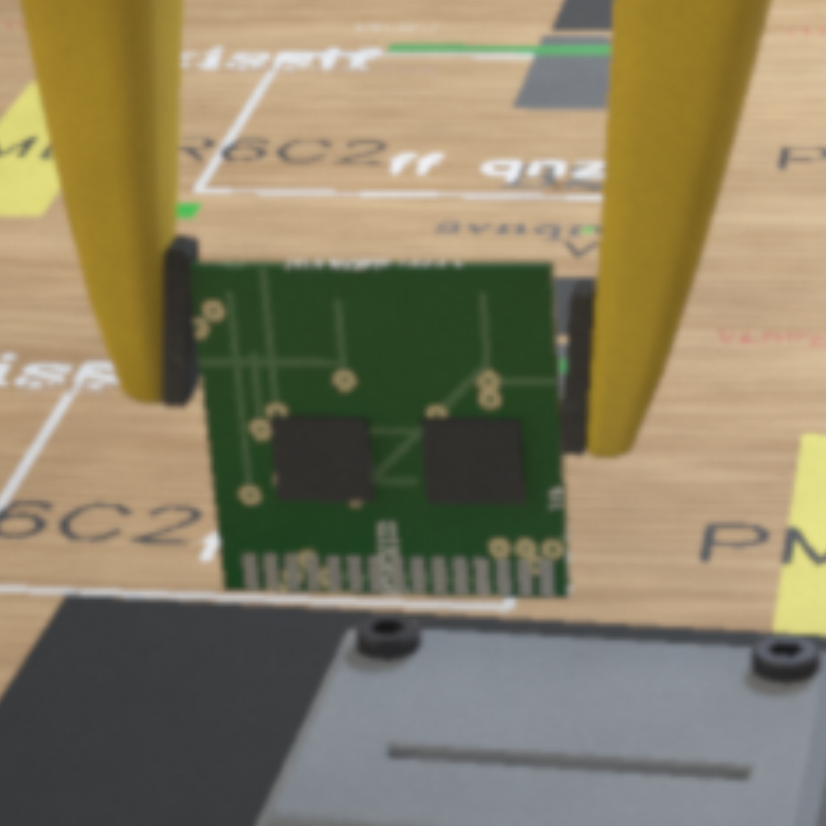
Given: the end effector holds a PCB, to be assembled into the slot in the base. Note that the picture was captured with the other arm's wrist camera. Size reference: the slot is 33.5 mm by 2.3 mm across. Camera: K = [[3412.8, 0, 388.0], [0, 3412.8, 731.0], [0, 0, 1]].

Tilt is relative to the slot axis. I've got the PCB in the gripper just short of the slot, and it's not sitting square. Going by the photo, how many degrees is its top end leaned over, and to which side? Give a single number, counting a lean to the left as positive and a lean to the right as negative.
2°

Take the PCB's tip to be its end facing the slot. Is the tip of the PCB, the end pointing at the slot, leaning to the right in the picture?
Yes

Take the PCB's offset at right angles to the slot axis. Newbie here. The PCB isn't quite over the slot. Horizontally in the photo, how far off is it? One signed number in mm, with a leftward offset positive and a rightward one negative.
+15.2 mm

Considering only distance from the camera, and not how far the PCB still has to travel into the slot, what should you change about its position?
Move it closer to the camera

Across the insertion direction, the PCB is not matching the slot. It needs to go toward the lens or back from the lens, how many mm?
Toward the lens, 10.4 mm.

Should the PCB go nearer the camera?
Yes
